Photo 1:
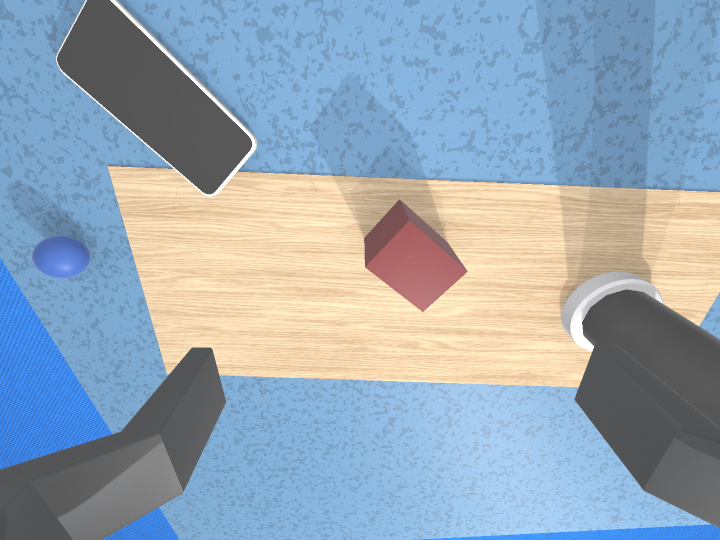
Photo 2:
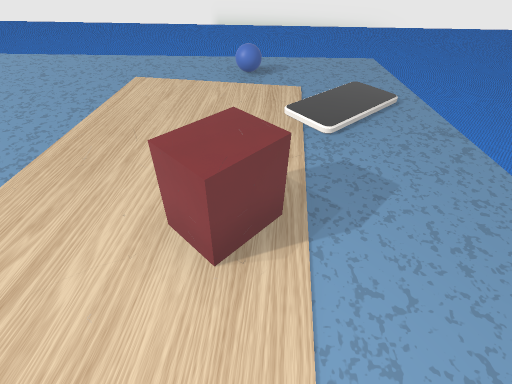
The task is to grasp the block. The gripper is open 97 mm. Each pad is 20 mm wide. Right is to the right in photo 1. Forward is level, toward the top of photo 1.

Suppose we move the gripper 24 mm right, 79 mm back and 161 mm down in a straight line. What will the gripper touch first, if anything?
Nothing
